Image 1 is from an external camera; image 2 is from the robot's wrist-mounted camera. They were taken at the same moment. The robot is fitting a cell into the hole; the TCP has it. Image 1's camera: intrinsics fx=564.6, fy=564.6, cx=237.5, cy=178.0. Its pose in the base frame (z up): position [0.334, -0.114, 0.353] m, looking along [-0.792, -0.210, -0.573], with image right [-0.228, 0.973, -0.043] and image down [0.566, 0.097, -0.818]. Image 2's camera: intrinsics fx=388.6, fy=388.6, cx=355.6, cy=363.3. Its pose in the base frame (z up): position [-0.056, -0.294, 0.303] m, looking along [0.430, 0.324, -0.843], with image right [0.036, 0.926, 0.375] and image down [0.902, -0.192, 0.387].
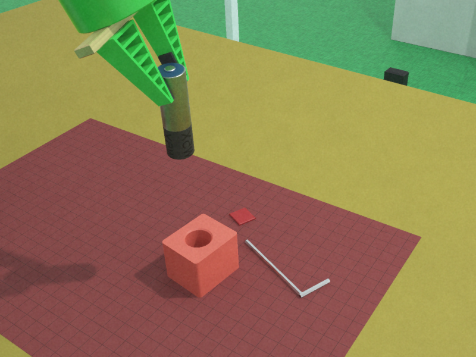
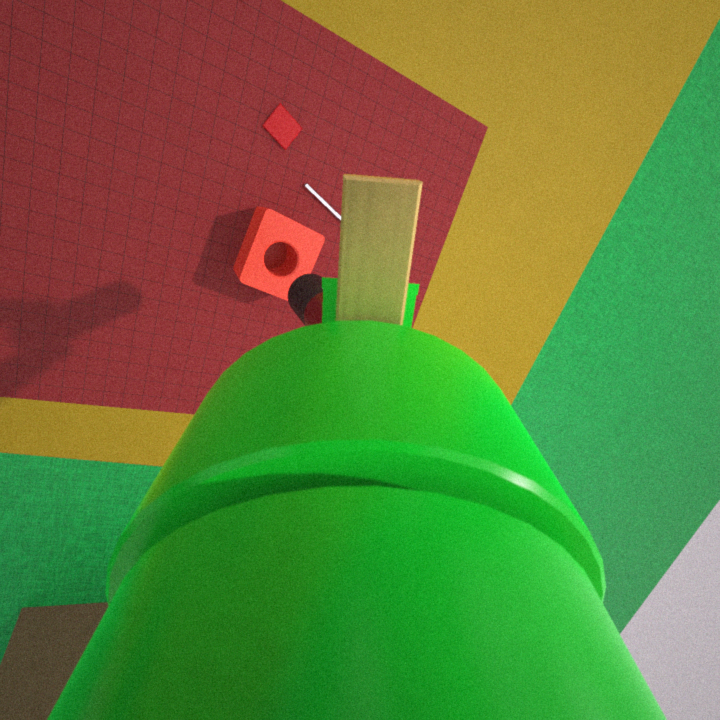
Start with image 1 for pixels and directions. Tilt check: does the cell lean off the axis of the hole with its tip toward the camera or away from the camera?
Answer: away

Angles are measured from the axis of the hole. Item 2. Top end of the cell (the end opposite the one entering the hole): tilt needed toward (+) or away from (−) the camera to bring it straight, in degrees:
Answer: -5°

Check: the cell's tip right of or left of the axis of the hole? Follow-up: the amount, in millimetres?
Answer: left, 6.0 mm

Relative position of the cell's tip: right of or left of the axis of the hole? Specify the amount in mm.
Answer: left, 6.0 mm

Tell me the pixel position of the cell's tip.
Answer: (180,151)

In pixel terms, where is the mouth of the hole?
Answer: (198,237)

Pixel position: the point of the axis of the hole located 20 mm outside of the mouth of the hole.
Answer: (196,219)

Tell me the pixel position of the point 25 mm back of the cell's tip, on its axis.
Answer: (177,124)

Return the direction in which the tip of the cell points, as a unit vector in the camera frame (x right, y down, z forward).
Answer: [0.04, 0.76, 0.65]

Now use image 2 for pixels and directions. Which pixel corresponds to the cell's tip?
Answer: (309,294)

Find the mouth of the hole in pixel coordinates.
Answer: (281,259)

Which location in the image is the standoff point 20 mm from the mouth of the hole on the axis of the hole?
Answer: (288,265)

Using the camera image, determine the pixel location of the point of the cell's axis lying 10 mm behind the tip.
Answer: (315,302)

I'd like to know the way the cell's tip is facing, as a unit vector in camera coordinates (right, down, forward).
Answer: [-0.40, -0.46, 0.79]

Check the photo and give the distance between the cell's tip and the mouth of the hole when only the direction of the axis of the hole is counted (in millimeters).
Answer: 87.1 mm

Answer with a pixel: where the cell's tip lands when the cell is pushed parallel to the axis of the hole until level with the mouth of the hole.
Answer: (273,263)

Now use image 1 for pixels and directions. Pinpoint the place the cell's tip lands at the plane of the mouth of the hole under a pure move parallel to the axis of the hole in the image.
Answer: (191,238)
